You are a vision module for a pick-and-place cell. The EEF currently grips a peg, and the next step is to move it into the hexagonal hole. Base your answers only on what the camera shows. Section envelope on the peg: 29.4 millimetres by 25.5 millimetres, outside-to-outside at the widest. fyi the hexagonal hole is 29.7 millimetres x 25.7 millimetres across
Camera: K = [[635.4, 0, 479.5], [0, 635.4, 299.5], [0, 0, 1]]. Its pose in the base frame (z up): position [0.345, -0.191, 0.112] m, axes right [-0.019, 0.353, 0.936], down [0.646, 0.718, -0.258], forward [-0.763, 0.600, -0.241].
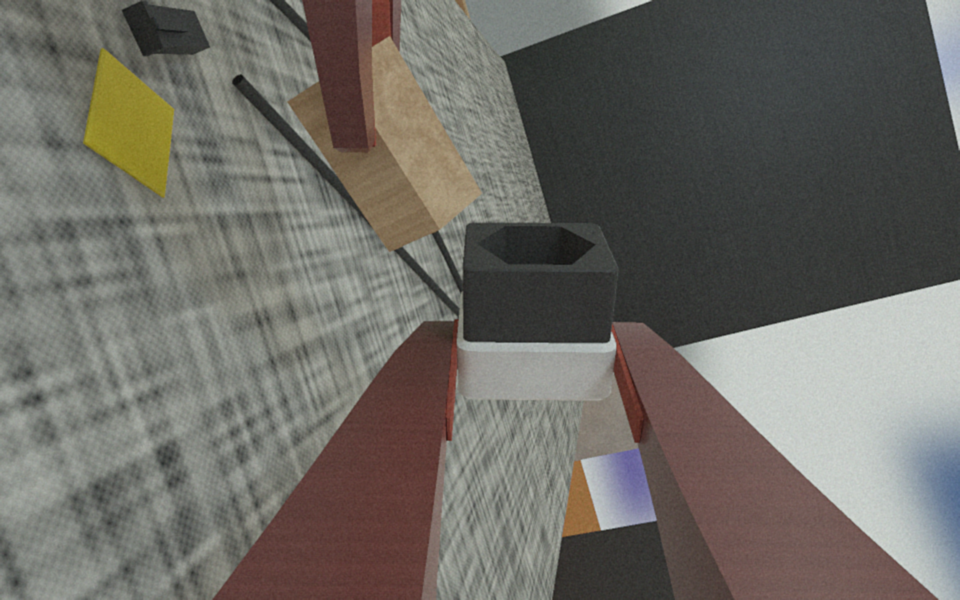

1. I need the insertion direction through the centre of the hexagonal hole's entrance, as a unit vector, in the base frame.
[0.23, 0.91, -0.34]
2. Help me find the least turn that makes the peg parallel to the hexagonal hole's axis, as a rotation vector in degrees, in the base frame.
[-29, 7, -2]
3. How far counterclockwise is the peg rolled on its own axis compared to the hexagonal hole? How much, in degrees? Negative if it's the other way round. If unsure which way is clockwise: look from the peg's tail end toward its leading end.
-16
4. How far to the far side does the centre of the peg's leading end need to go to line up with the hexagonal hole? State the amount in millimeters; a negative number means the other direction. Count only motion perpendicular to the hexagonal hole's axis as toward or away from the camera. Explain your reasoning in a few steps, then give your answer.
Leading end at [431, 216], hexagonal hole at [536, 243]
Gap along the axis ≈ 7.3 mm
Pushed straight in, it lands at [432, 244]
Its miss has a component of 1.4 px to the near side
Scale that way ≈ 1.5 px/mm
Offset = 1.4 / 1.5 = 0.9 mm
So: 0.9
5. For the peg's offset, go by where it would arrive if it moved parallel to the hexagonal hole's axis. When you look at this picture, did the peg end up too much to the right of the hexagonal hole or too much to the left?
left
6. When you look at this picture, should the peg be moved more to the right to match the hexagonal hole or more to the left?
right
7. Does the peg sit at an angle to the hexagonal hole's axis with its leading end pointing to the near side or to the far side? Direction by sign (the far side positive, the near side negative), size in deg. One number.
-1
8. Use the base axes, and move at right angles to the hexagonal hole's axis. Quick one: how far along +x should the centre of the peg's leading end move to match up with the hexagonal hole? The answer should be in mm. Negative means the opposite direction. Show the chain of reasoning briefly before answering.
Move right ≈ 25.8 mm, along [-0.01, 0.35, 0.93]
Move to the far side ≈ 1.0 mm, along [-0.97, 0.22, -0.09]
x: 25.8 × -0.01 + 1.0 × -0.97 = -1.2 mm
So: -1.2
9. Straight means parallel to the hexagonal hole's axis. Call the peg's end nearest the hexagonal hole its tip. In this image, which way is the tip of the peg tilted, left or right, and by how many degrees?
Right, 30 degrees
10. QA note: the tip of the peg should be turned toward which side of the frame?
Left
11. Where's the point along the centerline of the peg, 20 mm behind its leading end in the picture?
[385, 144]
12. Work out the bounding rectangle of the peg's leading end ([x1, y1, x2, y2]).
[385, 184, 480, 250]
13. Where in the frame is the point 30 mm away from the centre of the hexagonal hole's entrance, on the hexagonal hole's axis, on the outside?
[542, 120]
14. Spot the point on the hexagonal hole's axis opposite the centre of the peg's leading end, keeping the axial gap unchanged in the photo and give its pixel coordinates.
[537, 216]
